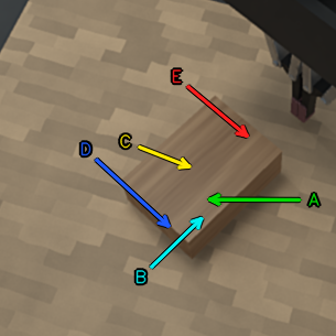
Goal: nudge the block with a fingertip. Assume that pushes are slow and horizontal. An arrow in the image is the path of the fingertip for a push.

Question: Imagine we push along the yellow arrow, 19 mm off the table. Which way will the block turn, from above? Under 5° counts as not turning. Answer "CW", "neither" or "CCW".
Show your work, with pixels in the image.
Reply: The push goes from [139, 147] to [188, 166].
In the image, it goes mostly right.
The center of mass is at [203, 175].
The push's line passes through the center of mass.
Pushing right, through the center of mass, slides it with almost no turn.
Answer: neither
